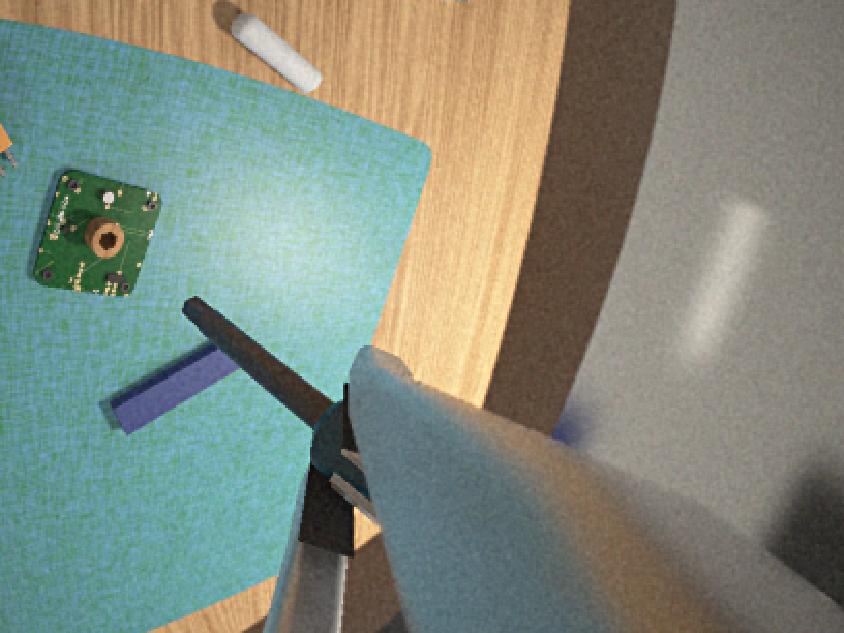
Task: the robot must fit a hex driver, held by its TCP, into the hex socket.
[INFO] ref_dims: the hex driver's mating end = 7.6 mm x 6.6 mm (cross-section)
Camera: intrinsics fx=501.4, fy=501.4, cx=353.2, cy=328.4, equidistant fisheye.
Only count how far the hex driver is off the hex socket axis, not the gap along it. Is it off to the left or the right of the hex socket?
right
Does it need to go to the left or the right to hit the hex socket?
left
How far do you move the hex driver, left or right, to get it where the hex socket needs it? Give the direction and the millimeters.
2 mm left
